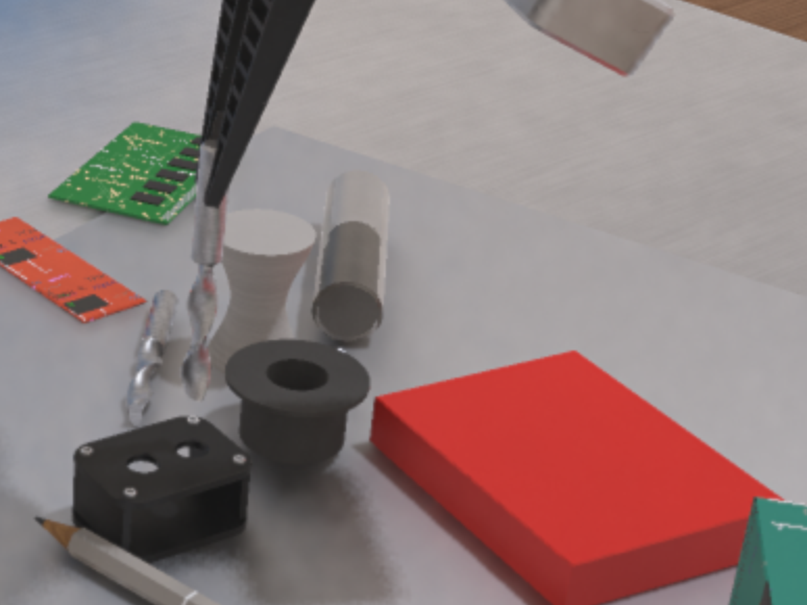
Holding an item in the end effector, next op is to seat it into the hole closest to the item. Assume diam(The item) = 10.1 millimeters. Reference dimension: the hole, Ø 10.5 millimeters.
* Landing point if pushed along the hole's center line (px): (190, 441)
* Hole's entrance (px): (191, 447)
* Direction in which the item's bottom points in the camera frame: [-0.02, 0.91, 0.42]
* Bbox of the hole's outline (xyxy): [175, 439, 207, 456]
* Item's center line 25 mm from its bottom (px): (199, 327)
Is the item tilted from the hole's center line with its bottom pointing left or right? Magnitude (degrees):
Left, 1.4°
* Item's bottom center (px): (193, 394)
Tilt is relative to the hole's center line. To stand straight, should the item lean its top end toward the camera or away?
toward
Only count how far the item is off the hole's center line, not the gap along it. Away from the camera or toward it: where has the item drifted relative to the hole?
Away from it
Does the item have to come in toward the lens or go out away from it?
in
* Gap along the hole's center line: 18.5 mm
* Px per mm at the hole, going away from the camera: 1.6
